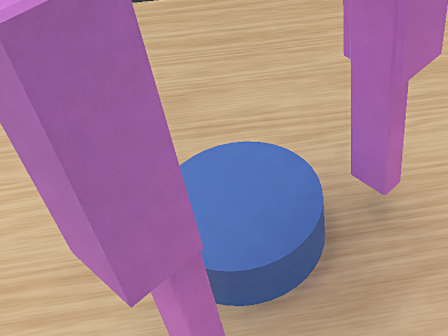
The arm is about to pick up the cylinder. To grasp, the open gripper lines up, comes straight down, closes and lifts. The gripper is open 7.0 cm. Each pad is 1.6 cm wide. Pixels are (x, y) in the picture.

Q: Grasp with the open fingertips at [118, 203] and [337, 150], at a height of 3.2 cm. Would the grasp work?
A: No.
